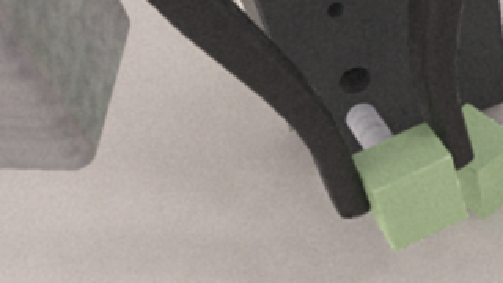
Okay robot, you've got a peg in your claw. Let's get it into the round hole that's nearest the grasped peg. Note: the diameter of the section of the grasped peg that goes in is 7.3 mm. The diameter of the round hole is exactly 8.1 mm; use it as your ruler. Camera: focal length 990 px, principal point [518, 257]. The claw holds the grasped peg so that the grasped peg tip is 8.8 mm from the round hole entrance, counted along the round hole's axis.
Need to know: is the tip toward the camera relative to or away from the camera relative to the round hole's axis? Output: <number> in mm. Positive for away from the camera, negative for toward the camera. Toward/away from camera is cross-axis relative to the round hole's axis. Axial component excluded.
+3
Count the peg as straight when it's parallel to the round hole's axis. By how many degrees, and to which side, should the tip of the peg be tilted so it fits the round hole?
6° to the right
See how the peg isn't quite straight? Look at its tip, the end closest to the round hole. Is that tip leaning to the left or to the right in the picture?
Left
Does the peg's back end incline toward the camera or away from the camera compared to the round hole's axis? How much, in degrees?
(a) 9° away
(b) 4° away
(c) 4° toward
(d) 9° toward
d
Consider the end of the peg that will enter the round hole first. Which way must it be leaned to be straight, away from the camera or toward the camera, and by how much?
Toward the camera, 9°
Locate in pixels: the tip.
[361, 117]
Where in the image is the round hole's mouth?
[355, 80]
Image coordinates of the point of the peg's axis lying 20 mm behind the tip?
[392, 161]
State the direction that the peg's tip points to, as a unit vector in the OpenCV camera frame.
[-0.45, -0.59, 0.67]
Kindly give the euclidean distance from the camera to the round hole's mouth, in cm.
24.4 cm
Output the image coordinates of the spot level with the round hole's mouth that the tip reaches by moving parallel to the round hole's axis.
[350, 94]
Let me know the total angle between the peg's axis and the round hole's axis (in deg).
11°
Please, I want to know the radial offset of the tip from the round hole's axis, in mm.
4 mm
